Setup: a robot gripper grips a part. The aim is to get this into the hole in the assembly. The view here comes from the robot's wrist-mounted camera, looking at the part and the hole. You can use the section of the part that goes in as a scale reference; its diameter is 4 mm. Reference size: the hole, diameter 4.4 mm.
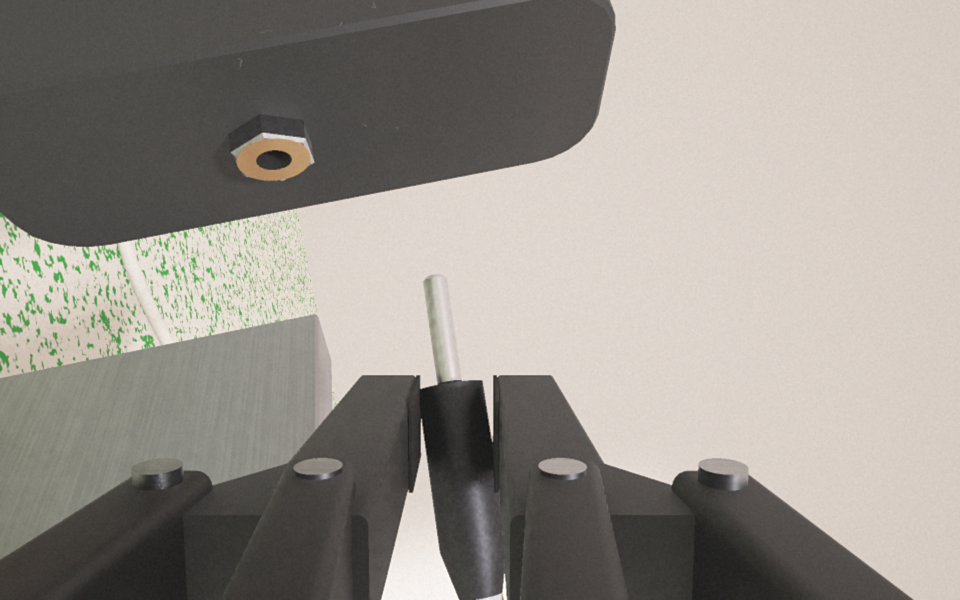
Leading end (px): [434, 276]
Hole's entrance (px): [274, 160]
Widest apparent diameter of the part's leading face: 17 px
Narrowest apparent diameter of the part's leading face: 4 px
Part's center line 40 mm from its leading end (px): [470, 528]
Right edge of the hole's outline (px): [291, 157]
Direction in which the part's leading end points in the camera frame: [-0.15, -0.97, 0.20]
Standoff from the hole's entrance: 4 mm
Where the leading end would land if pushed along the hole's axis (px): [429, 253]

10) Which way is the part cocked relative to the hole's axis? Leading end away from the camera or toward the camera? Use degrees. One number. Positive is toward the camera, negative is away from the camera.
+11.6

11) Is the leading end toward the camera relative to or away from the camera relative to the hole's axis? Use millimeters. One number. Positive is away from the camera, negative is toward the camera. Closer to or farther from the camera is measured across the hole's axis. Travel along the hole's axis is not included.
+33

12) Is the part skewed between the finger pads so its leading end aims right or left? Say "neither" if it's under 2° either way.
Left

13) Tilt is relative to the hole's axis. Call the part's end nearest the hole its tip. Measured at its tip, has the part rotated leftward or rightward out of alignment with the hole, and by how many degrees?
Rightward, 2.8°
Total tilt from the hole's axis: 11.9°
